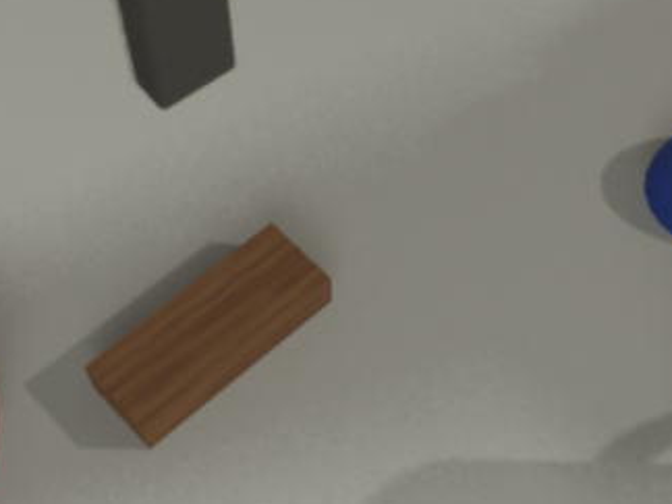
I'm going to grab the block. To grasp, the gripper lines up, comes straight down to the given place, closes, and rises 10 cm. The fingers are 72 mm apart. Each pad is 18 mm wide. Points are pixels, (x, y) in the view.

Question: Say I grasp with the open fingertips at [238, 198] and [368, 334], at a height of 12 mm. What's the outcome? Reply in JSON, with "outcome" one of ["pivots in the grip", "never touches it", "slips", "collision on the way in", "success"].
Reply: {"outcome": "success"}
